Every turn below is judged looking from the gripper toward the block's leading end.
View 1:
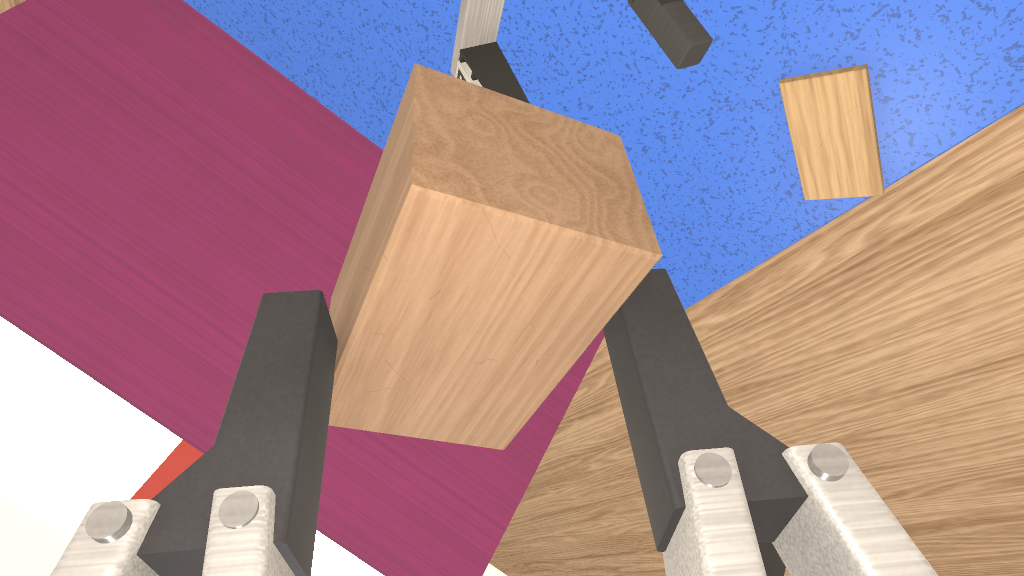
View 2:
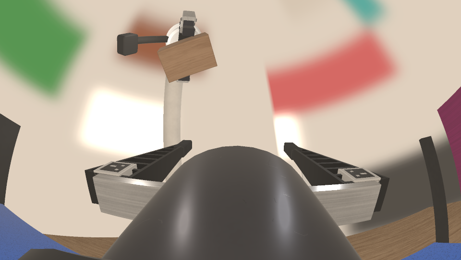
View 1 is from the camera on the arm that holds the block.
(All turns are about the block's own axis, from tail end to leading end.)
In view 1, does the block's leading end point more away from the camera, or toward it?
away

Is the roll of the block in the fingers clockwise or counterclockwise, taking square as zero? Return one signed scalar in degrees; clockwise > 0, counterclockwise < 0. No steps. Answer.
23.8

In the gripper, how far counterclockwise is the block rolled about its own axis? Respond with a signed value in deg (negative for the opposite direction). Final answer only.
-23.8
